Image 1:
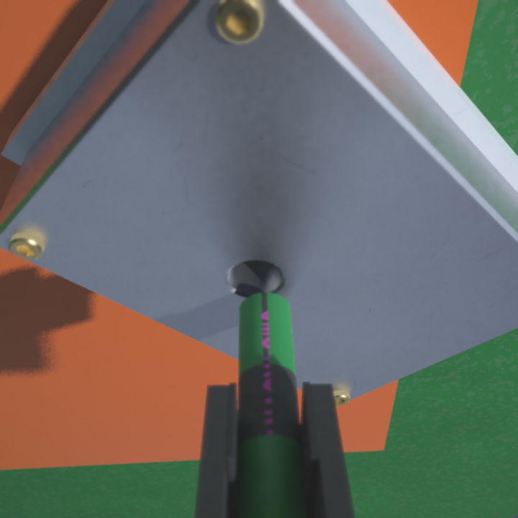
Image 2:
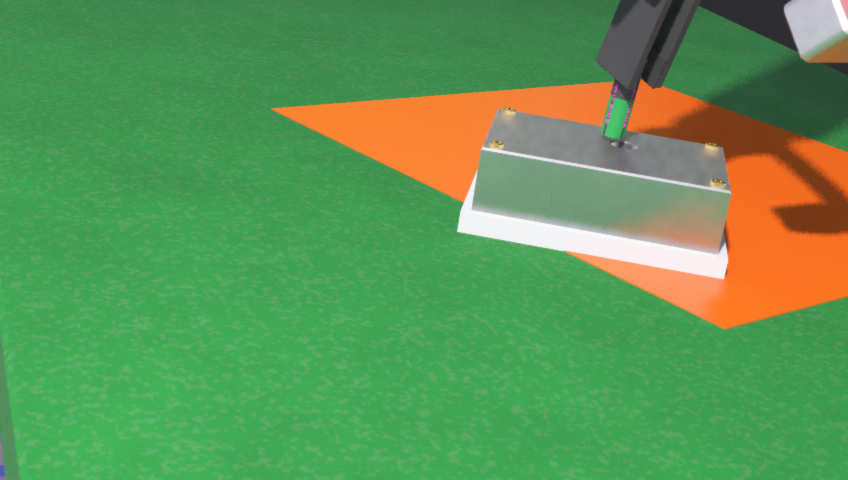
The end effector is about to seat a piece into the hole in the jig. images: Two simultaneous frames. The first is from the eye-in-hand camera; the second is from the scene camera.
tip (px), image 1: (264, 308)
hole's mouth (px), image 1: (255, 280)
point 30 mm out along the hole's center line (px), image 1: (256, 423)
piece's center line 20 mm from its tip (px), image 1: (267, 392)
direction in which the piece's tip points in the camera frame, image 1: [-0.02, -0.67, 0.74]
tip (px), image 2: (612, 134)
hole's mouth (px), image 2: (623, 144)
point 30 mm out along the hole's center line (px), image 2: (637, 75)
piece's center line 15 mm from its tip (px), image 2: (621, 101)
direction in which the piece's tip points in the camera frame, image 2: [-0.20, 0.88, 0.42]
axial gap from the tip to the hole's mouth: 2.8 mm
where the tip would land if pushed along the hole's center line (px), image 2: (610, 140)
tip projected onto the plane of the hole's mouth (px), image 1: (264, 298)
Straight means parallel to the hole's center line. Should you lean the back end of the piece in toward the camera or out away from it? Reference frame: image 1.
away
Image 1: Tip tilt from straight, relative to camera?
6.5° away from the camera.
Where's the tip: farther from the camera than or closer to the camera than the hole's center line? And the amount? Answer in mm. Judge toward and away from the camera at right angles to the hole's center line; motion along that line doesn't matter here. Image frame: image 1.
6.0 mm farther
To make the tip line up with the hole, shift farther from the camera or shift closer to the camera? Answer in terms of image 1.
closer
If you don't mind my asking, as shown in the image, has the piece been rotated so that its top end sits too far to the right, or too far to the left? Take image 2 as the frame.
Its top end sits 4.5° too far to the right.
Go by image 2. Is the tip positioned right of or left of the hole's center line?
left
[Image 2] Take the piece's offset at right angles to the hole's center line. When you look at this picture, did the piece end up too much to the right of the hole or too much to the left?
left
